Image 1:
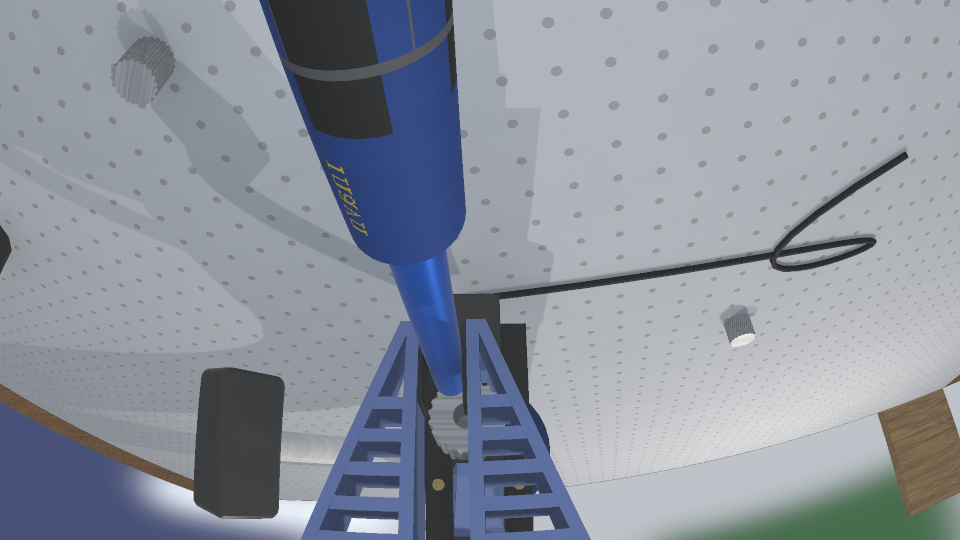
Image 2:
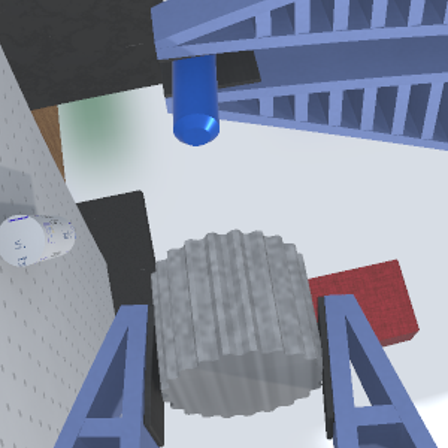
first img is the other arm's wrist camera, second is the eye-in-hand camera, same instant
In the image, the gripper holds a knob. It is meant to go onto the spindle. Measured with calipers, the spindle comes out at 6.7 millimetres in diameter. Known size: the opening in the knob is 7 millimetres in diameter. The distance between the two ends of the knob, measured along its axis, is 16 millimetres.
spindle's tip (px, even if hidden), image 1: (451, 382)
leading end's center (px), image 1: (466, 415)
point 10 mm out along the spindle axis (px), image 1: (454, 393)
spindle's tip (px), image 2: (196, 137)
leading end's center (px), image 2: (228, 274)
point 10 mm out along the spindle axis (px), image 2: (199, 193)
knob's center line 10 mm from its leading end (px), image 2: (238, 344)
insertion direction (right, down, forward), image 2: [-0.15, -0.81, 0.56]
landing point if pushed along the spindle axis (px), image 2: (218, 145)
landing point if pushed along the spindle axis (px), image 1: (462, 395)
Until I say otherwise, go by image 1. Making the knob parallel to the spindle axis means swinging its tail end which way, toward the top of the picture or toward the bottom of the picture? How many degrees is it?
2.9° up
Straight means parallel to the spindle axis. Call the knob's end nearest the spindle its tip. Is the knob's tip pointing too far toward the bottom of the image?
No
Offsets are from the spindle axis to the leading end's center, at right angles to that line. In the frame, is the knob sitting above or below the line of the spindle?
Below
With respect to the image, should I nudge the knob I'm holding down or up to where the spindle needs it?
up
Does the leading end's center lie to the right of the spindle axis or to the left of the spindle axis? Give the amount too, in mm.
2.4 mm right
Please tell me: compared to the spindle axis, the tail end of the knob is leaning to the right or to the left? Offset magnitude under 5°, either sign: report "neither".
neither
